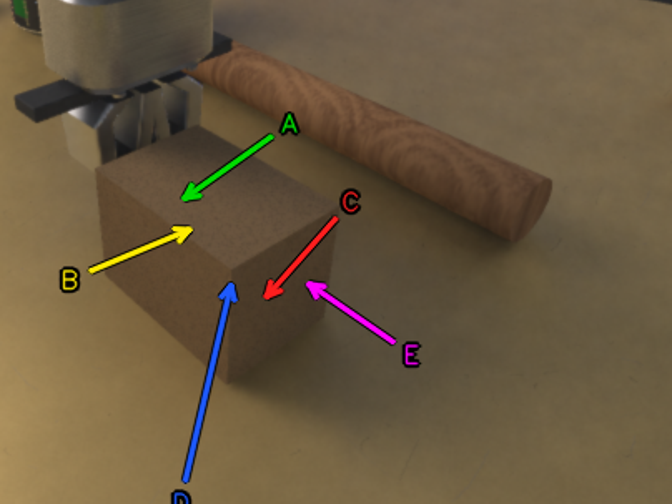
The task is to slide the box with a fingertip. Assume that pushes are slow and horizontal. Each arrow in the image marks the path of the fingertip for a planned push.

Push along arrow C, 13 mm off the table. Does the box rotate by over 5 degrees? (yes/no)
yes
